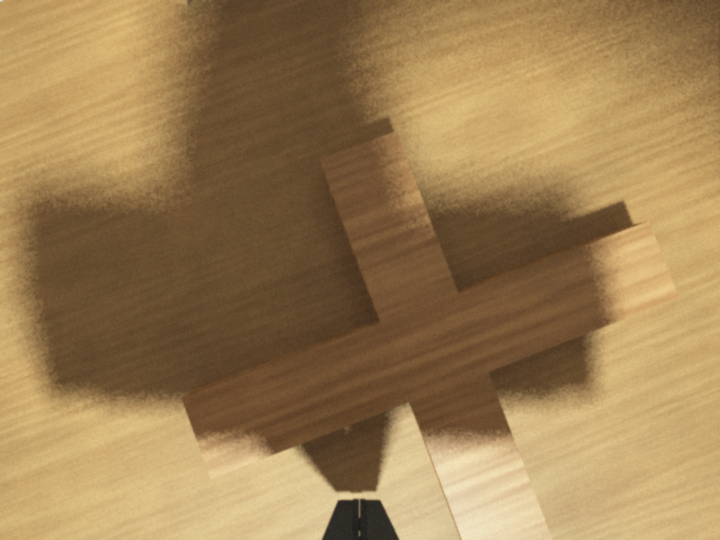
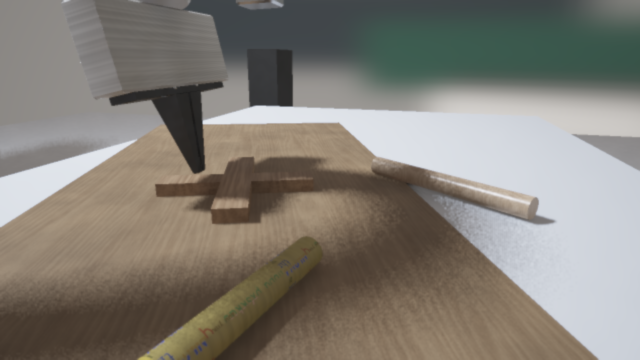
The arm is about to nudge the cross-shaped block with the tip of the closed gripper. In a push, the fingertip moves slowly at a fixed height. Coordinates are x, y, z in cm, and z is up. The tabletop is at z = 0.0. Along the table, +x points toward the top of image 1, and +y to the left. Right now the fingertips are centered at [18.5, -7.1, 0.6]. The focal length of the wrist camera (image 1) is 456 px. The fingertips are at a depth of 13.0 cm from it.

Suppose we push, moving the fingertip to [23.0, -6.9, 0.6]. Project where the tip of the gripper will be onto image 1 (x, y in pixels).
[349, 347]

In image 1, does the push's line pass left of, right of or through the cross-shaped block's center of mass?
Left of it

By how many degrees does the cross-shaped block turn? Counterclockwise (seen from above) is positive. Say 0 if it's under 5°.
-17

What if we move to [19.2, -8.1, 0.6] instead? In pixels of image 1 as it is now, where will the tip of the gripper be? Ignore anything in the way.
[391, 483]

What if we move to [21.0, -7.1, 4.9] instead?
[363, 483]

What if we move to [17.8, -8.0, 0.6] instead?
[389, 531]
